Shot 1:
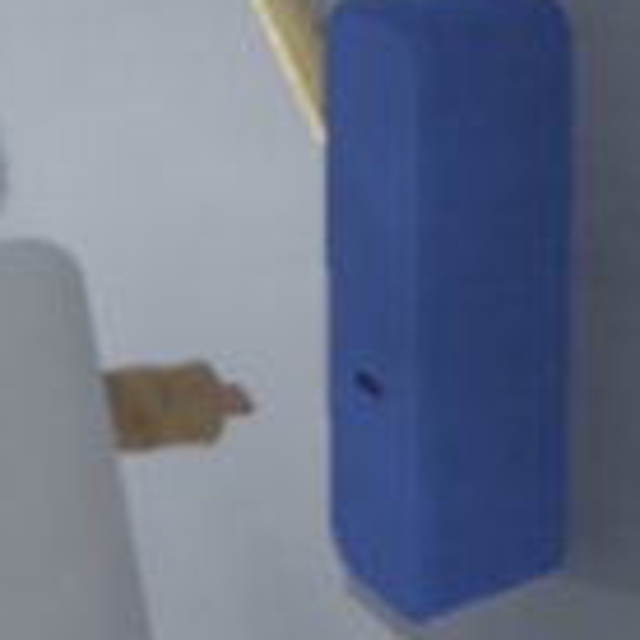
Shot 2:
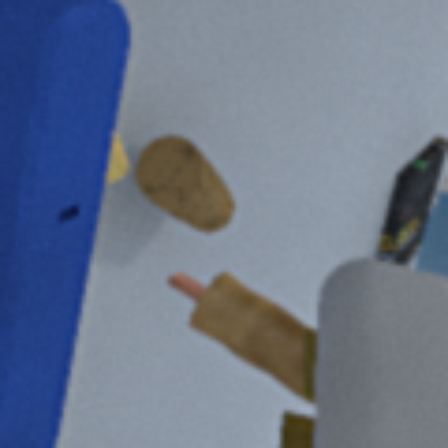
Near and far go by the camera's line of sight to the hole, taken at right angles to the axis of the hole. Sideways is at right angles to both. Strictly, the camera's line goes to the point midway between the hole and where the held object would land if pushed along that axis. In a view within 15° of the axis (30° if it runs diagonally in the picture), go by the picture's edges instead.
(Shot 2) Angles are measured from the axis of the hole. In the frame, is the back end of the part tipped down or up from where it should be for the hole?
down

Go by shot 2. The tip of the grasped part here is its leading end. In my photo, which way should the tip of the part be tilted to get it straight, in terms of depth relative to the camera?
Away from the camera

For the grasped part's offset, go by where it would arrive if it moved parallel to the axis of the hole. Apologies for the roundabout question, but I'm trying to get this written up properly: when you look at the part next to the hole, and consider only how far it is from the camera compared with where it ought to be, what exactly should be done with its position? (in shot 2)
Move it closer to the camera

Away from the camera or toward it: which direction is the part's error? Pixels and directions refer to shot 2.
Away from the camera.

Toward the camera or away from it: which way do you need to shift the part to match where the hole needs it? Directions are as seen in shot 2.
Toward

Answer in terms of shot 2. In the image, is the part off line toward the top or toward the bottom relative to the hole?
Toward the bottom

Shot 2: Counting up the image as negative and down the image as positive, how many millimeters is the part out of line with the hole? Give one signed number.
+2 mm

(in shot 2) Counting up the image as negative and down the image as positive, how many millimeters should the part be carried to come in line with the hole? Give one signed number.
-2 mm
